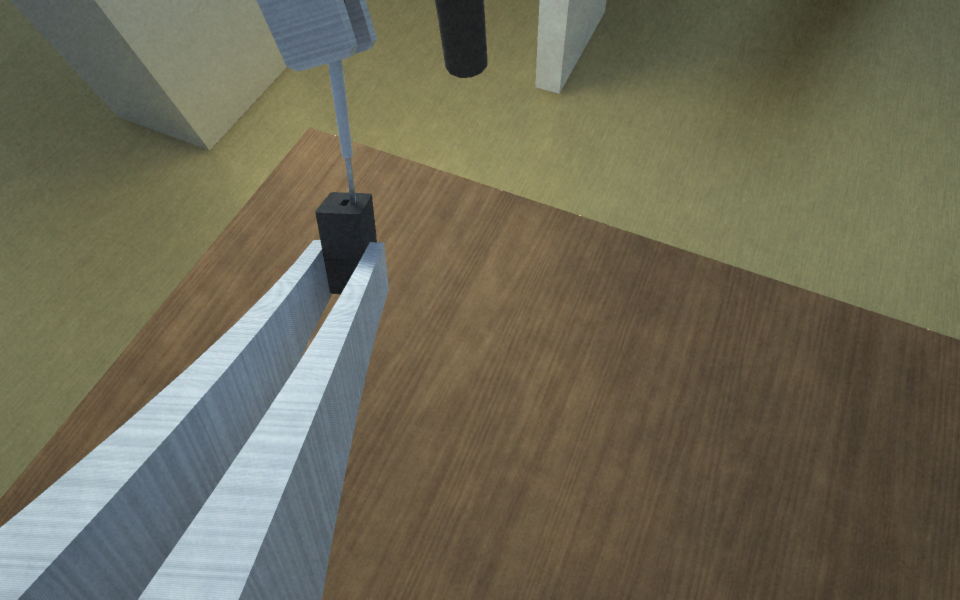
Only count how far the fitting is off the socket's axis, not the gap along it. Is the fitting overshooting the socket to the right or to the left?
right
